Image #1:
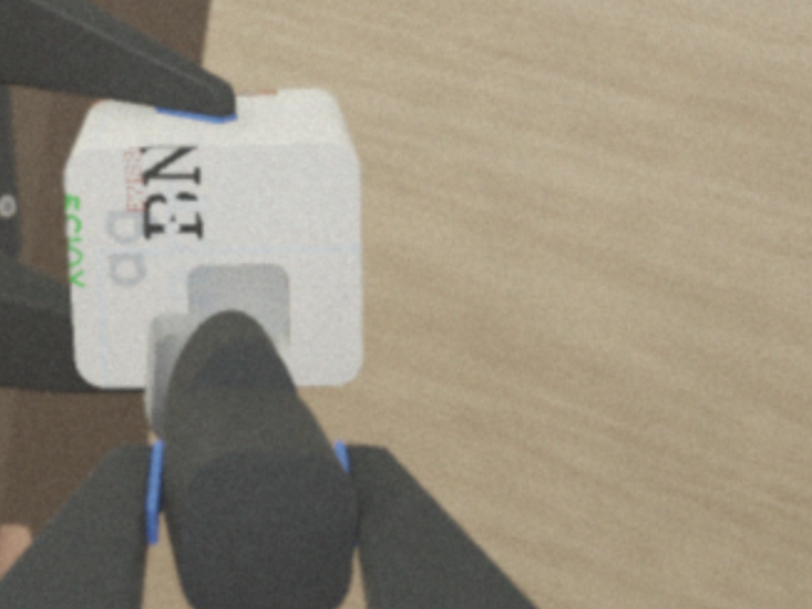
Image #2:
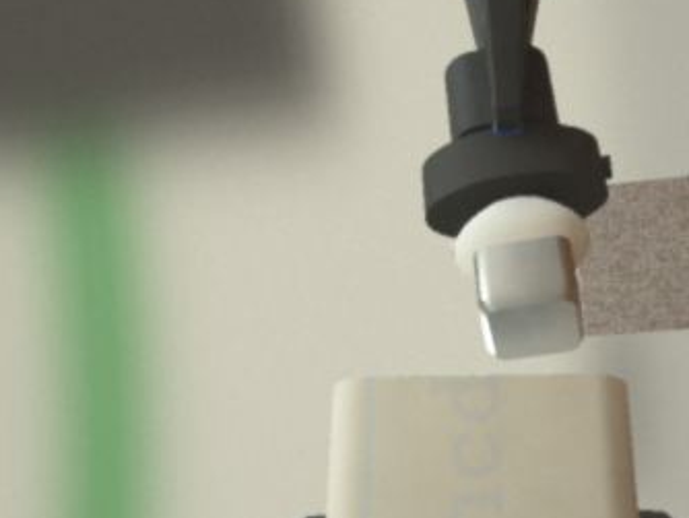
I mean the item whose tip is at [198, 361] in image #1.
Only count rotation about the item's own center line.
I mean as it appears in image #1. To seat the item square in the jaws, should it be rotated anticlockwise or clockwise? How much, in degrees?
Anticlockwise, 5°
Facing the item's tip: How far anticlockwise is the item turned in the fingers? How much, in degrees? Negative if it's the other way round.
5
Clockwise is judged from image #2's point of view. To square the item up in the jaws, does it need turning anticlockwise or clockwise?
Clockwise
